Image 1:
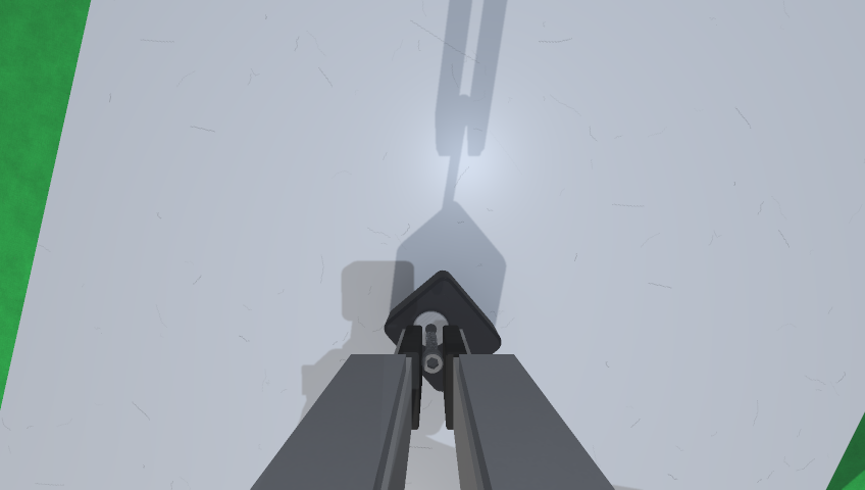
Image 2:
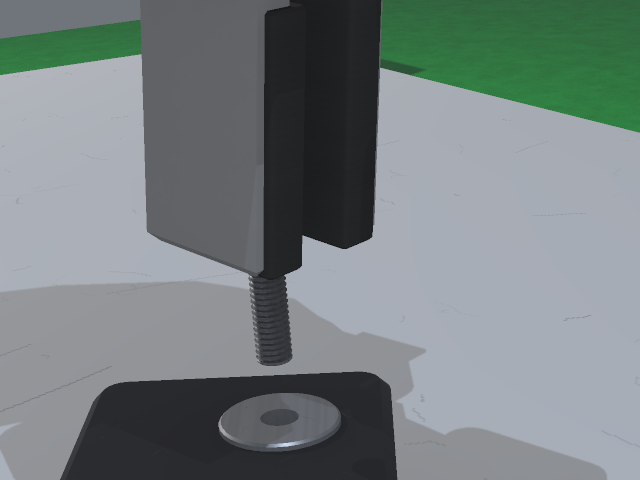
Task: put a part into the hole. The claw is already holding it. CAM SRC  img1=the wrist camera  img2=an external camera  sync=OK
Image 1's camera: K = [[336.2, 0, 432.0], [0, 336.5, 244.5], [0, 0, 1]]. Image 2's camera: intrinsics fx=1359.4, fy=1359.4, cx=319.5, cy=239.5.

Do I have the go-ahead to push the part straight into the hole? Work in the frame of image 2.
Yes. It's lined up and straight, so slide it straight in.
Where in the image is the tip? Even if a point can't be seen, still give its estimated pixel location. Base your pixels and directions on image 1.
[430, 336]
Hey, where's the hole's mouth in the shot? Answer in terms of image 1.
[431, 329]
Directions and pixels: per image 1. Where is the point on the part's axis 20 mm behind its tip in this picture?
[431, 353]
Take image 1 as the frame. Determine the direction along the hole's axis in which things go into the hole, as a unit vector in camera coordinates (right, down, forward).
[0.00, -0.10, 0.99]
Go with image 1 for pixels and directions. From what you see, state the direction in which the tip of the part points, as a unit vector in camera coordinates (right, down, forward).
[-0.03, -0.10, 0.99]
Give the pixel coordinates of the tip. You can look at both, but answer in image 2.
[274, 359]
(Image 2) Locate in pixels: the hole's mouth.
[279, 417]
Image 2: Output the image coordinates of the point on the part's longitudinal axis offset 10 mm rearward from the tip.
[269, 301]
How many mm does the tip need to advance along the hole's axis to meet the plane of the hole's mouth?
10.2 mm
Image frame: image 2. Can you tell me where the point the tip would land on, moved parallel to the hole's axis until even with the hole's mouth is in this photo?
[278, 417]
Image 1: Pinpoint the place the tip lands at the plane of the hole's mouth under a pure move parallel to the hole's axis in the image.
[431, 329]
